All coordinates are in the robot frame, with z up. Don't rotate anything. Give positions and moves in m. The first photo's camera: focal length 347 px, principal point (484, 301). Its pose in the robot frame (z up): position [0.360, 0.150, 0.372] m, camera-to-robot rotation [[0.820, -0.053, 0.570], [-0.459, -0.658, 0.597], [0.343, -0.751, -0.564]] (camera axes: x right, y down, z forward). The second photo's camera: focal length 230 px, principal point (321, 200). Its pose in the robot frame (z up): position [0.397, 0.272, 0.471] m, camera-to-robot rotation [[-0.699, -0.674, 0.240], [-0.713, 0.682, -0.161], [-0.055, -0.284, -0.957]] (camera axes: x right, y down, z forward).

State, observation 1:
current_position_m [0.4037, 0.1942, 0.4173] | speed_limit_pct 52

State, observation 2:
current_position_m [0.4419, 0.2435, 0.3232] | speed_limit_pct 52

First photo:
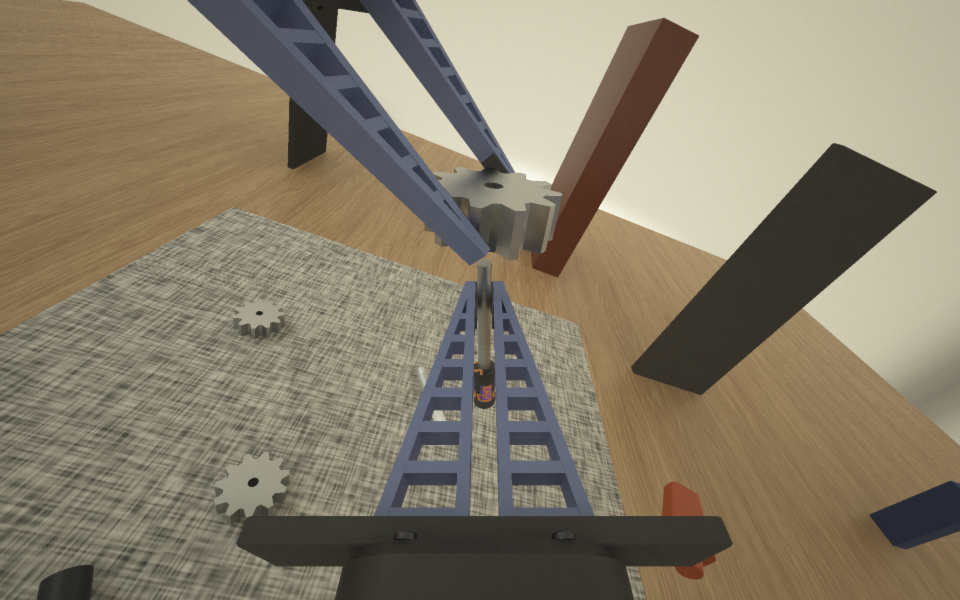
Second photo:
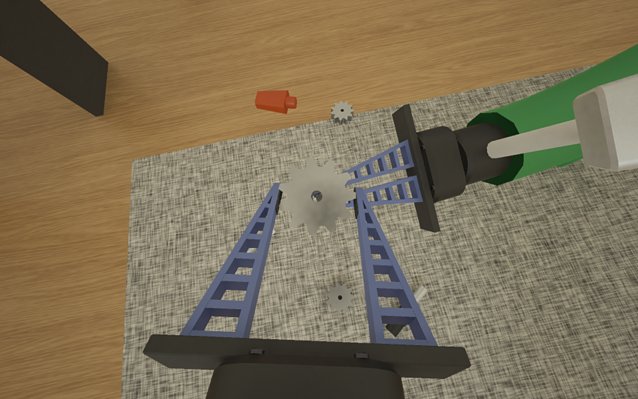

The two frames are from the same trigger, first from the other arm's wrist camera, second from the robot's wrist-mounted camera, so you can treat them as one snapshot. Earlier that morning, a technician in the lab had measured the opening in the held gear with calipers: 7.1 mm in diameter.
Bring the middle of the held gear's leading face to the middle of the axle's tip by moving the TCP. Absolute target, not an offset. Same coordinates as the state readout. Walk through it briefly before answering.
Now at [0.4419, 0.2435, 0.3232]
Move by [0.0019, -0.0030, -0.0135]
x: 0.4419 + 0.0019 = 0.4438
y: 0.2435 - 0.0030 = 0.2405
z: 0.3232 - 0.0135 = 0.3097
So: [0.4438, 0.2405, 0.3097]
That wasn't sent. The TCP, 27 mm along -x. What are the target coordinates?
[0.4149, 0.2435, 0.3232]
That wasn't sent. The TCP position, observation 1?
[0.4037, 0.1942, 0.4173]
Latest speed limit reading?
52%
